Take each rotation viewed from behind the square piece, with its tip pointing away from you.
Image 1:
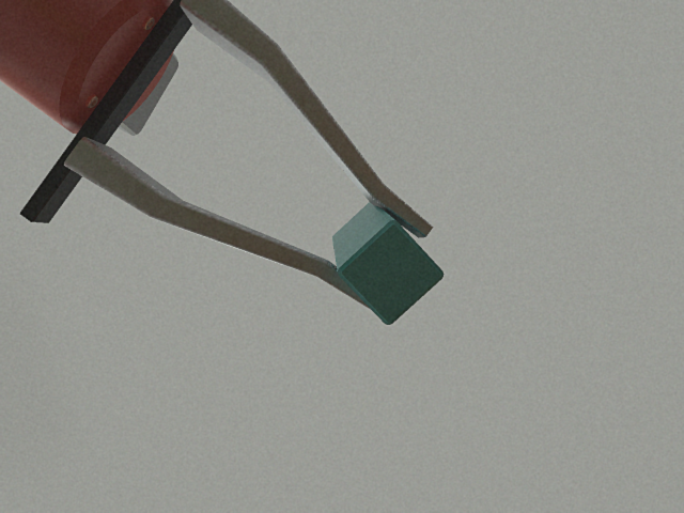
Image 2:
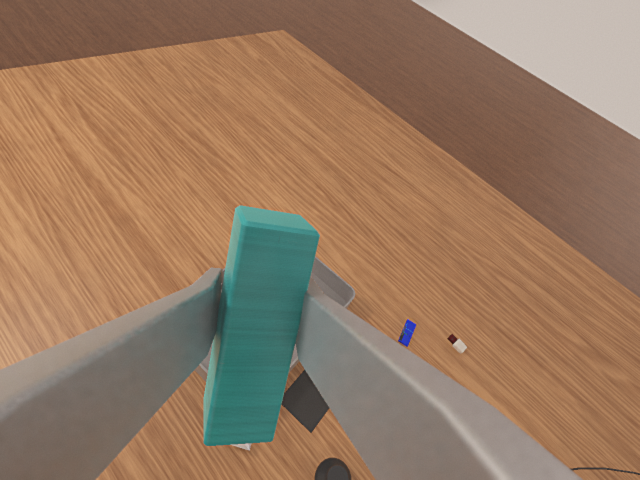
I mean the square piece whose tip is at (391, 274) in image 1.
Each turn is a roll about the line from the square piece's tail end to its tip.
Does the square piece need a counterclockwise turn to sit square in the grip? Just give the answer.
no
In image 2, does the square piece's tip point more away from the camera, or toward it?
away
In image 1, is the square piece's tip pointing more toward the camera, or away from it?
toward
